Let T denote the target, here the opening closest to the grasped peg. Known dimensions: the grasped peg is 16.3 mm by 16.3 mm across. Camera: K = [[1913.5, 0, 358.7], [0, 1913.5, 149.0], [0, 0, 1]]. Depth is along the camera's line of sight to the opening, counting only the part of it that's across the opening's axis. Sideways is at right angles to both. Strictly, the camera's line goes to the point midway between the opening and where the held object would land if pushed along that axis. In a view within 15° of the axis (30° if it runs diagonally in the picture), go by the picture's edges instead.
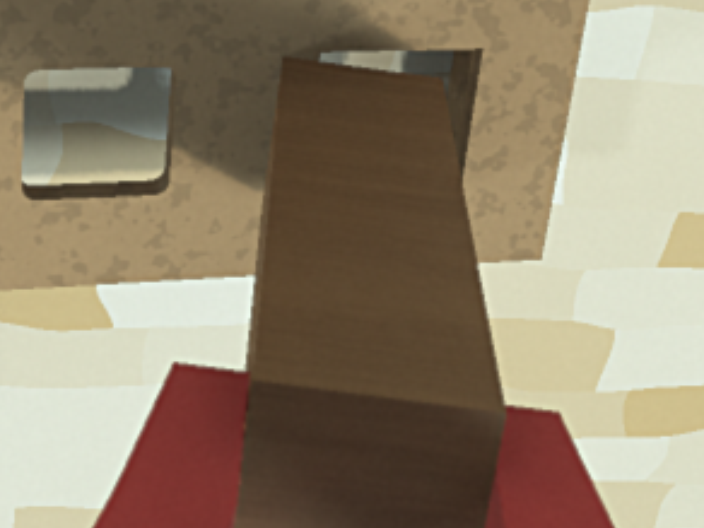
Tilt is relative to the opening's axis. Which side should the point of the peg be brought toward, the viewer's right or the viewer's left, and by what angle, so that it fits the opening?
The viewer's left, 7°
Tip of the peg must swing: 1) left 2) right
1
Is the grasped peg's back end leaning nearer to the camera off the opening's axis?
yes
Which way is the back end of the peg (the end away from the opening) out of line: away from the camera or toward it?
Toward it
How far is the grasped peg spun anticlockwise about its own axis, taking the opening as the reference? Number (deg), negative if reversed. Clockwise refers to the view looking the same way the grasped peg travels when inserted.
-4
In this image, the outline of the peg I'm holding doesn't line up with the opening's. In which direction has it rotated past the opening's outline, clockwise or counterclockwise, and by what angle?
Clockwise, 4°.
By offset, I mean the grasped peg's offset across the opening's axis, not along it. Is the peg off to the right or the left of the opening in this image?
The left
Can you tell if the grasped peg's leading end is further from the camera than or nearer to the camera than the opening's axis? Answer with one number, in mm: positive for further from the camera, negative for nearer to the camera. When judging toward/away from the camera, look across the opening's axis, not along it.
-2.9
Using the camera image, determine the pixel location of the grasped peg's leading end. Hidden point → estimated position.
(351, 142)
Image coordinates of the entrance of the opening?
(393, 123)
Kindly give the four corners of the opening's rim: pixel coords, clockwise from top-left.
(320, 52), (483, 48), (461, 190), (305, 197)
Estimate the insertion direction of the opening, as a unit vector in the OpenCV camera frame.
[-0.25, -0.51, 0.82]
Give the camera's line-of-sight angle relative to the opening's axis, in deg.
35 deg
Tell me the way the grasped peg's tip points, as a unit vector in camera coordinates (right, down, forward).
[-0.01, -0.31, 0.95]
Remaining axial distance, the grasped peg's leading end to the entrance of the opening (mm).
3.9 mm
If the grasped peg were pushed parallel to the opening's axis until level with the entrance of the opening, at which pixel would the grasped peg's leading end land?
(341, 123)
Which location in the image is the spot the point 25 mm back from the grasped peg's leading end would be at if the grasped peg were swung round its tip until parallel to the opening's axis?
(417, 281)
